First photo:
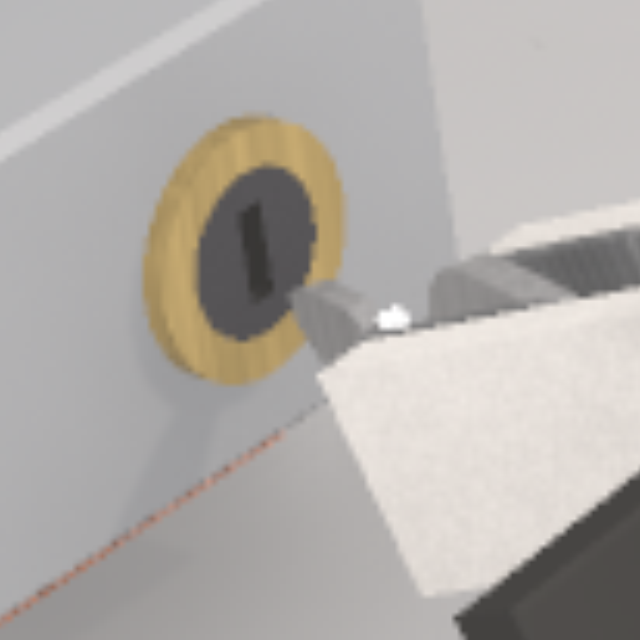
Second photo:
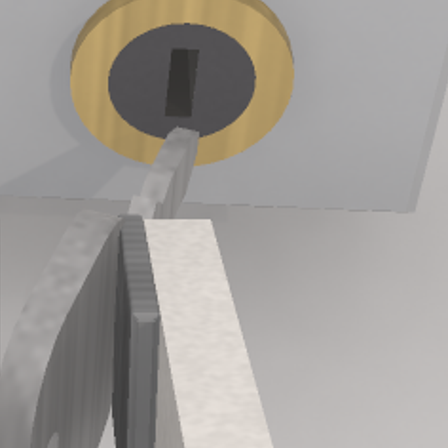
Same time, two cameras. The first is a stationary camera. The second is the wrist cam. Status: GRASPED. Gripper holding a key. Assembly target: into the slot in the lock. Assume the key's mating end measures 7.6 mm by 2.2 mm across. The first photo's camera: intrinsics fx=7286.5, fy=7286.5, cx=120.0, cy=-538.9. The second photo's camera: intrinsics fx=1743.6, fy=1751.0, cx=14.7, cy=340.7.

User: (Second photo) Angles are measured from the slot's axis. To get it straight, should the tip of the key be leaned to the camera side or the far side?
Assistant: Lean it 8° to the camera side.
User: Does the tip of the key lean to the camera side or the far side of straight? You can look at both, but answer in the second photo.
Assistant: It leans to the far side, by 8°.
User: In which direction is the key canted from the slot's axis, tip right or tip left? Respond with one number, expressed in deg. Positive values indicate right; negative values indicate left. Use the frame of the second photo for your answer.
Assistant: 17
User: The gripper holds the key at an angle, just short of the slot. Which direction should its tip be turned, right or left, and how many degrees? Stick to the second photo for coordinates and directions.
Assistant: Left, 17 degrees
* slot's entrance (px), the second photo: [181, 83]
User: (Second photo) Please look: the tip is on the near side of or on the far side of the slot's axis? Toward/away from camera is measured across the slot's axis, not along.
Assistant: far side
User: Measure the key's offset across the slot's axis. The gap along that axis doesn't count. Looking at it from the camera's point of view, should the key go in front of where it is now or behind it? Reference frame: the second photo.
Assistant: front
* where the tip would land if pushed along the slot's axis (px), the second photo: [185, 114]
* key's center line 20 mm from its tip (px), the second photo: [122, 268]
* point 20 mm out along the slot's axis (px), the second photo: [187, 234]
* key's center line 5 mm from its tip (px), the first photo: [336, 318]
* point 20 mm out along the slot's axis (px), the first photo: [453, 311]
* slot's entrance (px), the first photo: [255, 253]
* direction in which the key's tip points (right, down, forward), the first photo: [-0.47, -0.16, 0.87]
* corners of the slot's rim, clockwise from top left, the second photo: [171, 48], [199, 49], [191, 117], [164, 116]
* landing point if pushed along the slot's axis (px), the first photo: [268, 291]
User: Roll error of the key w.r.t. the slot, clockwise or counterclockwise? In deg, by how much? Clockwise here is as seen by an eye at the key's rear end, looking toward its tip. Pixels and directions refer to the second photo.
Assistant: 1° counterclockwise
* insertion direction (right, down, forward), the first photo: [-0.72, -0.14, 0.67]
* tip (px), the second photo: [187, 139]
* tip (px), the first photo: [303, 301]
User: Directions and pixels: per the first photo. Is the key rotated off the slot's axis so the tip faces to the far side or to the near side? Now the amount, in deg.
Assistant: 18° to the far side
